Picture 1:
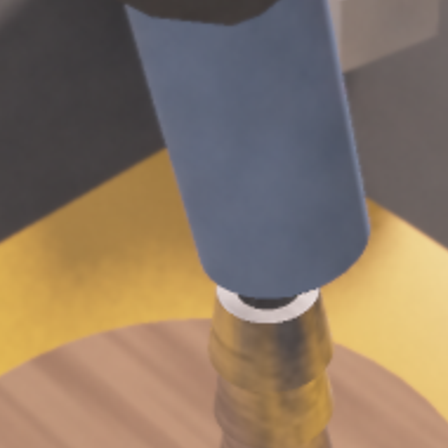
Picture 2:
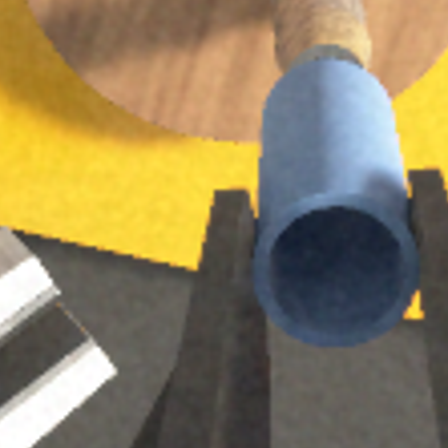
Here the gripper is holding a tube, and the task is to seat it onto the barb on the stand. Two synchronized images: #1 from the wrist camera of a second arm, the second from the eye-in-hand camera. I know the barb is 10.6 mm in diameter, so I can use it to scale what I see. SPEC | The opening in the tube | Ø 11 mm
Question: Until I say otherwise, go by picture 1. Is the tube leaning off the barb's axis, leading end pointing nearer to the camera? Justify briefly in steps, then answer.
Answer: If it were straight, the tube would be seen about 48° from end-on
It's seen about 51° from end-on
Its rear end leans 51 - 48 = 3° further from the camera, so its leading end points nearer to the camera
Answer: Yes
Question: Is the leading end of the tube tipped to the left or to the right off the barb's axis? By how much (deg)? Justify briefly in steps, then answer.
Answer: Leading end at (285, 242)
10 mm back along its center line: (260, 137)
If it were straight, that would be at (281, 139)
The difference has a component of 21.1 px to the left
At about 13.8 px/mm, that's 21.1 / 13.8 = 1.5 mm
Its rear end leans asin(1.5 / 10) = 9° that way, so its leading end points to the right
Answer: 9° right
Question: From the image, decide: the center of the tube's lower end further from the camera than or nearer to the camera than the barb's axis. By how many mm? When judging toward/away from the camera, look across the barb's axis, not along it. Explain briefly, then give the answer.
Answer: Picture 1: leading end at (285, 242), barb at (268, 286)
Picture 2: leading end at (327, 121), barb at (326, 79)
Let g be the gap along the axis, d the offset away from picture 1's camera, and s the offset to the right in picture 1
s ≈ 1.5 mm
In picture 1 it looks 3.4 mm out along the axis: 0.72 g + 0.69 d - 0.01 s = 3.4
In picture 2 it looks -0.4 mm across the axis (right is positive): 0.9 d + 0.43 s = -0.4
Solving: g = 5.9 mm, d = -1.2 mm
Answer: 1.2 mm nearer
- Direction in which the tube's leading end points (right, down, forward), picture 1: [0.14, 0.69, 0.71]
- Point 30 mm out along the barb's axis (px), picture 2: (345, 231)
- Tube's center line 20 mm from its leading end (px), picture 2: (331, 192)
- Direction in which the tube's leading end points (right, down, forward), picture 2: [-0.01, -0.25, 0.97]
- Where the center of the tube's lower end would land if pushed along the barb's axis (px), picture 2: (324, 95)
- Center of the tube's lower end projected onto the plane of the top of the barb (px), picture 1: (287, 296)
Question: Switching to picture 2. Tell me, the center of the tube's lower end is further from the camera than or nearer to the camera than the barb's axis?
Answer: Further
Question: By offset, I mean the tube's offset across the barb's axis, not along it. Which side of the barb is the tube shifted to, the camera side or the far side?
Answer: The far side, 1.8 mm.
